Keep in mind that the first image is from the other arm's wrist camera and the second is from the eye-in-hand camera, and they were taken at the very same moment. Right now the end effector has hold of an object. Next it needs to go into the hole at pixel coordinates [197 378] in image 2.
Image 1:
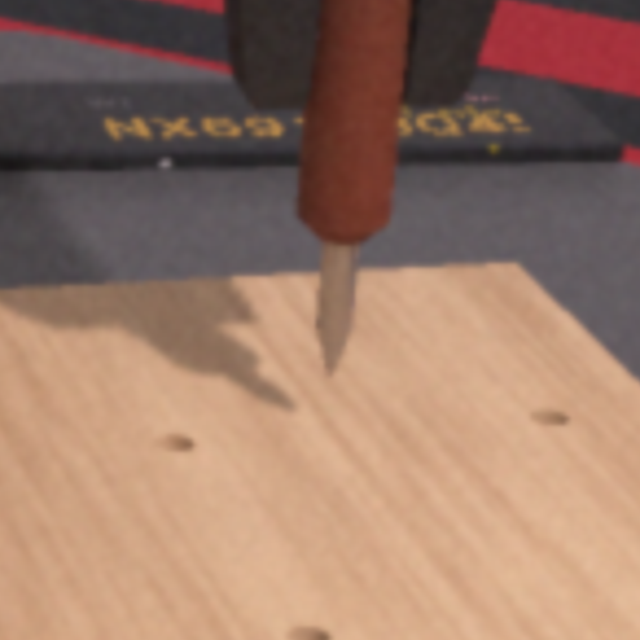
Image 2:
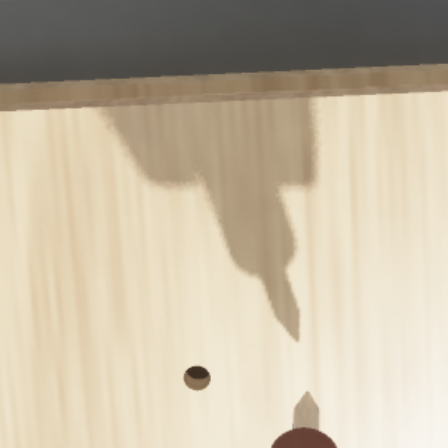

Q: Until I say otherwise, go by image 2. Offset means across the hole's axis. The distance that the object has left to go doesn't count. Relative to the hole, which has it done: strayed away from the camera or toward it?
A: toward

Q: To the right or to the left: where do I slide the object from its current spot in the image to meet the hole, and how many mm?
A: To the left, 15.8 mm

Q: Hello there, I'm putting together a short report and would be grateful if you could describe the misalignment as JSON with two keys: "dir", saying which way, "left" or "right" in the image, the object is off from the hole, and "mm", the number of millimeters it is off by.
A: {"dir": "right", "mm": 15.8}

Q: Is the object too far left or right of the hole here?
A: right
